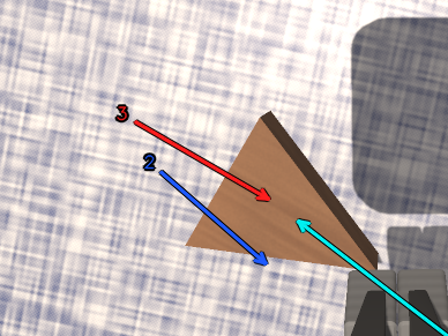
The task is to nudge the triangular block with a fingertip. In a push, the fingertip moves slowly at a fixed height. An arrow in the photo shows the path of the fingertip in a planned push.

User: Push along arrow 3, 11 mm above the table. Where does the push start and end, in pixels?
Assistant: From (135, 122) to (267, 198)

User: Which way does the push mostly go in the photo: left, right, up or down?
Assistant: right

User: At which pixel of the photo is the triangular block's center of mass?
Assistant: (279, 204)

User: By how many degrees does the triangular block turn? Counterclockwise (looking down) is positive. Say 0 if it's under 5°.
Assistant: 0
